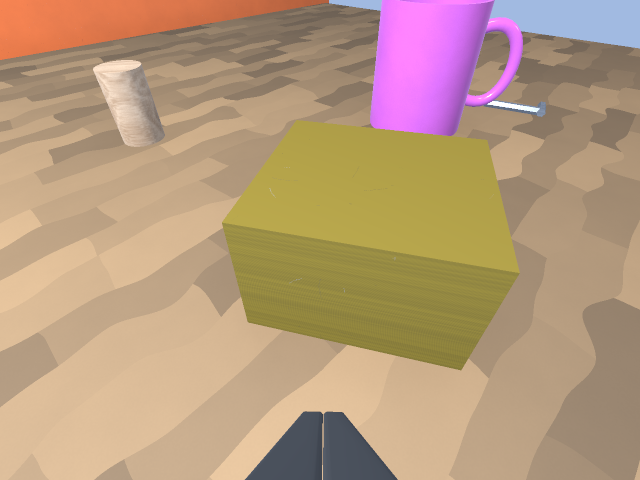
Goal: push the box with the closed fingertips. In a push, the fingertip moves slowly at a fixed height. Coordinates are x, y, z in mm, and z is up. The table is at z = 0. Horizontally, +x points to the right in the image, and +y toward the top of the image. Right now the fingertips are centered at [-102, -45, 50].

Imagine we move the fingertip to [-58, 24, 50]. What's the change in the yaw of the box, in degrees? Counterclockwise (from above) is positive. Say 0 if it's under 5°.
17
